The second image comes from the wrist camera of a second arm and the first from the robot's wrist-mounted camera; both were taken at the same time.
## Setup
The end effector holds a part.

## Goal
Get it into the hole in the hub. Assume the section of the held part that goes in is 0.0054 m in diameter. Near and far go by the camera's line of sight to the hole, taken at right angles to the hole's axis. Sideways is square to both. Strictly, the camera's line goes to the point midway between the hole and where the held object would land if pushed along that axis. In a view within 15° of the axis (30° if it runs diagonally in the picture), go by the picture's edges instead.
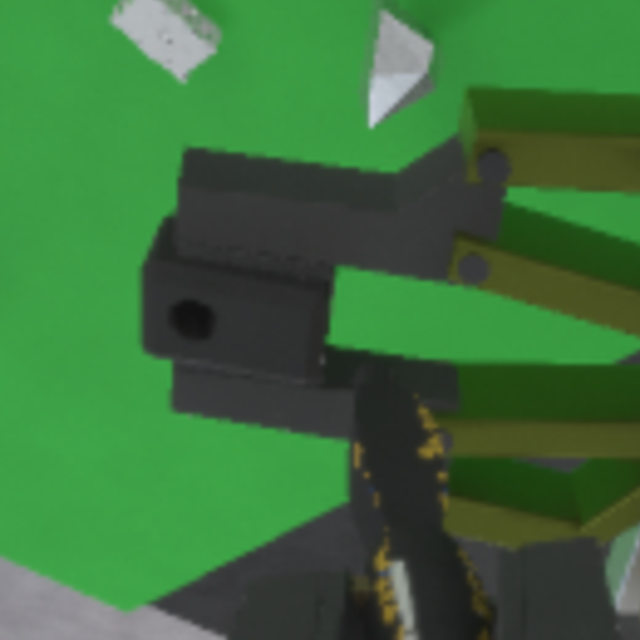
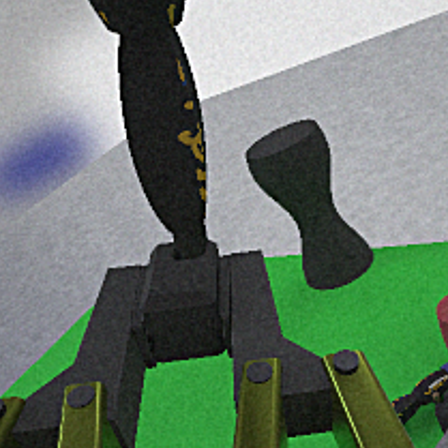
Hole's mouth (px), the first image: (193, 320)
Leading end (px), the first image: (373, 375)
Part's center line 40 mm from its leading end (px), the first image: (417, 573)
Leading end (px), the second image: (193, 251)
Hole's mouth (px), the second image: (184, 251)
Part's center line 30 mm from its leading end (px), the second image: (155, 74)
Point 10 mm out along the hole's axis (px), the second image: (175, 212)
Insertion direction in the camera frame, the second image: [0.07, 0.82, 0.57]
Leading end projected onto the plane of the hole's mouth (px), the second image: (208, 317)
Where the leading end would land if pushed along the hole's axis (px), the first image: (379, 319)

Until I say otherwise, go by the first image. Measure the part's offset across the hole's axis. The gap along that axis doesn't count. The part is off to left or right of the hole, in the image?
Right

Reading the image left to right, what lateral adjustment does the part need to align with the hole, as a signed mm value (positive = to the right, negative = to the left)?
-23.5 mm

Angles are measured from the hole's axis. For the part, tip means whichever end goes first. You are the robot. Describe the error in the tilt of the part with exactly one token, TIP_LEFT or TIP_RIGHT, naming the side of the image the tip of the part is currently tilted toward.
TIP_LEFT

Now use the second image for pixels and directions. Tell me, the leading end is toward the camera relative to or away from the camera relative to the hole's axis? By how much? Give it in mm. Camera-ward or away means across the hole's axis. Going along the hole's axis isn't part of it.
Toward, 24.9 mm

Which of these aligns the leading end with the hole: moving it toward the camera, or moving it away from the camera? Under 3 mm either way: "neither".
Away
